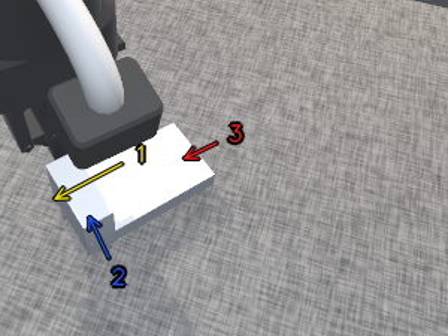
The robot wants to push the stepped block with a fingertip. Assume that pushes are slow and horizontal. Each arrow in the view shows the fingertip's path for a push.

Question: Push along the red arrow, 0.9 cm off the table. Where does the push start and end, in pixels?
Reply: From [216, 143] to [185, 158]

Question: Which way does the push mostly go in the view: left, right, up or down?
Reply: left

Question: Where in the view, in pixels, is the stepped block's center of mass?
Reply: [120, 188]

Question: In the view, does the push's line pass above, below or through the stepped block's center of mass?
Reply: Through it

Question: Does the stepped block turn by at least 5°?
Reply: No.
